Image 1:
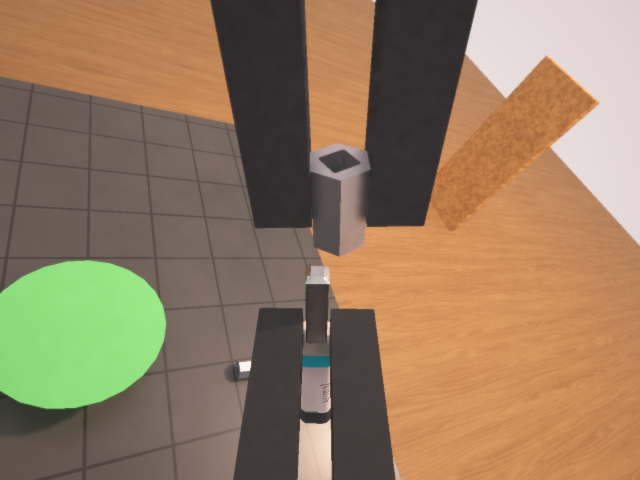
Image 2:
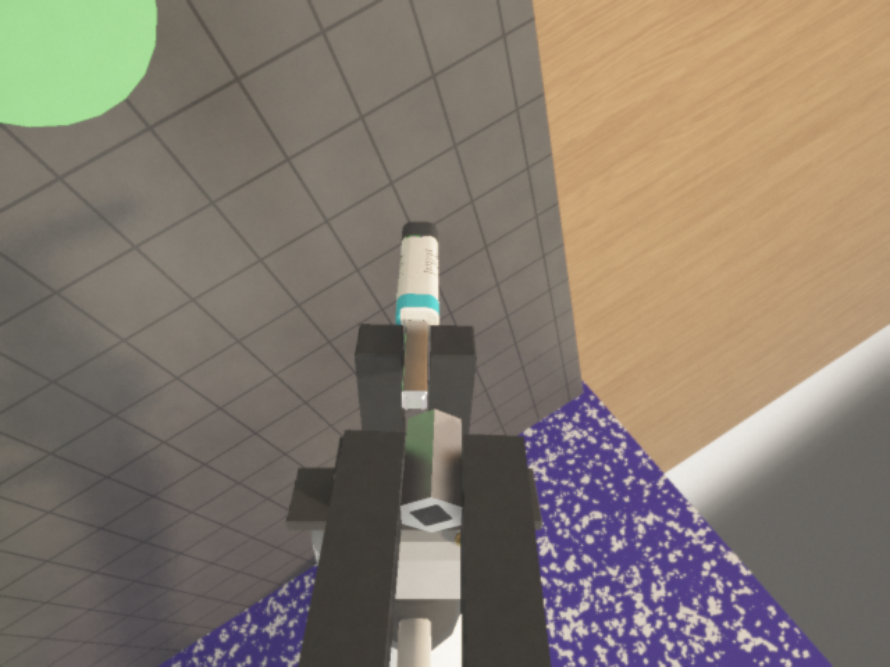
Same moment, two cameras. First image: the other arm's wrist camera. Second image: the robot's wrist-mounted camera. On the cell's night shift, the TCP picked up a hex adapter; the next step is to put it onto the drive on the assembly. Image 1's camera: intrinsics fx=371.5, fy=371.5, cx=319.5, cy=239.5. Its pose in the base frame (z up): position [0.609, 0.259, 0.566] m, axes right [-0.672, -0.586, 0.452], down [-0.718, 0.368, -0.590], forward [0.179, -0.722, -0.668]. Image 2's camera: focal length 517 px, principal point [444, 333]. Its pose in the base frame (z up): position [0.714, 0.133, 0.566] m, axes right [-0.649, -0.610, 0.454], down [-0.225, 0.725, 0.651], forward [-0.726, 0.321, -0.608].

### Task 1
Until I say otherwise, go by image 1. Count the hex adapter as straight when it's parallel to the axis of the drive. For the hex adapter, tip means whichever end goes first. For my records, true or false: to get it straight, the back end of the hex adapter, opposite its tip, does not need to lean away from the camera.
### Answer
False

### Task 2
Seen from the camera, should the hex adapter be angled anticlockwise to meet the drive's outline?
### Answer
No

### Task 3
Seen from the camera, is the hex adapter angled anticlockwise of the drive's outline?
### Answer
Yes

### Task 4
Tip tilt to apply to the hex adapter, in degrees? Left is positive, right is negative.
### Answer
+2°

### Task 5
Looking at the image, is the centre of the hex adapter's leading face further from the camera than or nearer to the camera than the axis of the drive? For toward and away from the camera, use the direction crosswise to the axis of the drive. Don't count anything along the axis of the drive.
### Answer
further

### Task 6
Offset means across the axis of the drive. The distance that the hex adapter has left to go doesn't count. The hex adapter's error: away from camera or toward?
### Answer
Away from the camera.

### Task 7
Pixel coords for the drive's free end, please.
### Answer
[317, 271]

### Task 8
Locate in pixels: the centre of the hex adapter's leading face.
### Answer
[337, 237]

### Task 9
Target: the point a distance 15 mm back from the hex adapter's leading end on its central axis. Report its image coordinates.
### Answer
[338, 188]

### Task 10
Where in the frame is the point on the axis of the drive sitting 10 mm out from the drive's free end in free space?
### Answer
[317, 243]

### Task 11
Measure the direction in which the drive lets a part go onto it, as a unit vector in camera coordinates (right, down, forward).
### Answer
[-0.01, 0.73, 0.68]

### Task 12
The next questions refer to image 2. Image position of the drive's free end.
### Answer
[414, 404]

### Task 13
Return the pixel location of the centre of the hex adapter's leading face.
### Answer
[434, 427]

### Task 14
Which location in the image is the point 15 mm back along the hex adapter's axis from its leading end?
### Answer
[432, 484]

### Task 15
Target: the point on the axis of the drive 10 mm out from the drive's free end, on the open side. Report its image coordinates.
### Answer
[413, 435]

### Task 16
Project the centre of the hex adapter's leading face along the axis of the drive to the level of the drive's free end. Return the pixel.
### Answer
[434, 396]

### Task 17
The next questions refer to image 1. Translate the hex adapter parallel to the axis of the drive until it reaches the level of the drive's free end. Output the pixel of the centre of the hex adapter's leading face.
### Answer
[336, 263]
